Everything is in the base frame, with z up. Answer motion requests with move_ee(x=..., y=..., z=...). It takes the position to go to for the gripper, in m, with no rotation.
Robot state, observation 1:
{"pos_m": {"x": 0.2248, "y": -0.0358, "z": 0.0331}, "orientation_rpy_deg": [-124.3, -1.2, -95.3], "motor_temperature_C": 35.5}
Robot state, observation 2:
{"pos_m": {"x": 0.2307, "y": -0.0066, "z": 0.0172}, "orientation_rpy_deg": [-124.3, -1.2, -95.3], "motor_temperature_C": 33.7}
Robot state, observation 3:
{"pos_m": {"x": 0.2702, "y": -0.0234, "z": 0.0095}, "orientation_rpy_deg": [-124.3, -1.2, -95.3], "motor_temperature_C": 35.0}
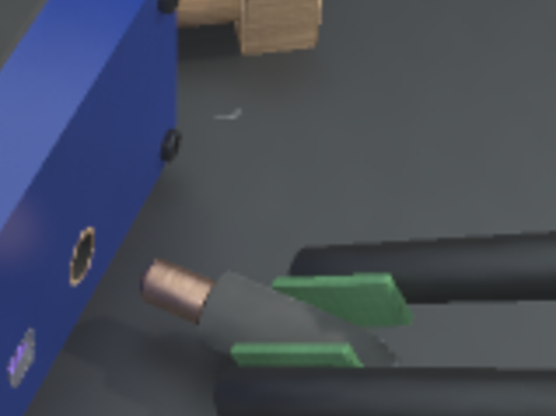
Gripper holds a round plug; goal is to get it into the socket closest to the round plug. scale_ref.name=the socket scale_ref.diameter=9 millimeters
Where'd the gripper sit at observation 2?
{"x": 0.2307, "y": -0.0066, "z": 0.0172}
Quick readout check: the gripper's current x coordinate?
0.2702 m
